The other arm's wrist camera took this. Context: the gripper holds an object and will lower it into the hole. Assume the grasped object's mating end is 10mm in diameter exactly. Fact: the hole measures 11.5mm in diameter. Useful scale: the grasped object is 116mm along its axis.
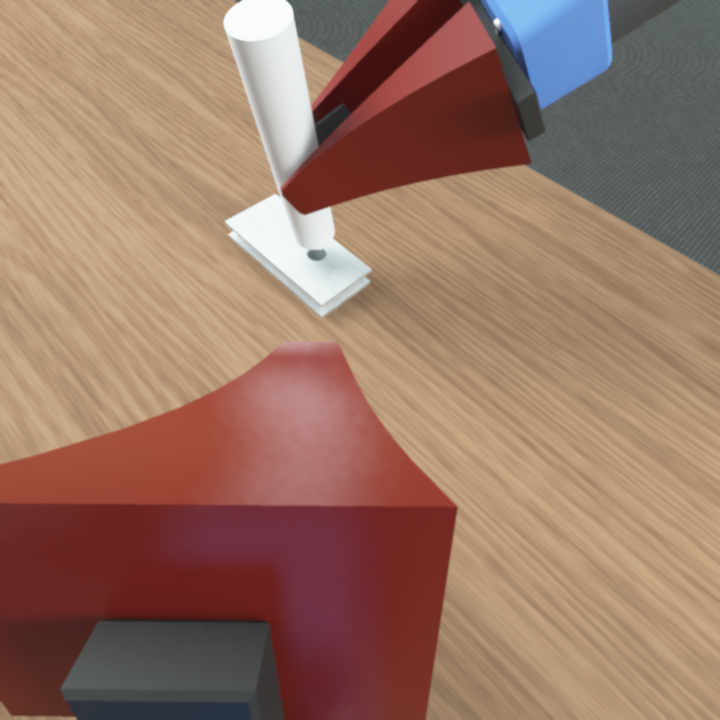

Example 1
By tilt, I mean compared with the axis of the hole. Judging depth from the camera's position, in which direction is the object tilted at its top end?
Toward the camera's position
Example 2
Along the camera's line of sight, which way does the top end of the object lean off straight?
Toward the camera
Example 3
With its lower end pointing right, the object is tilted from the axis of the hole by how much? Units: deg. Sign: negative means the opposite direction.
8
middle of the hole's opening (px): (316, 253)
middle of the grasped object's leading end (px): (317, 243)
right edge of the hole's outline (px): (326, 253)
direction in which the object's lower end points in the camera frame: [0.07, 0.36, 0.93]
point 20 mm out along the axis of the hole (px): (315, 226)
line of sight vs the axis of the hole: 45°
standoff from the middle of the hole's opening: 5.7 mm
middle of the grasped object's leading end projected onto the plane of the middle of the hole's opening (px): (317, 251)
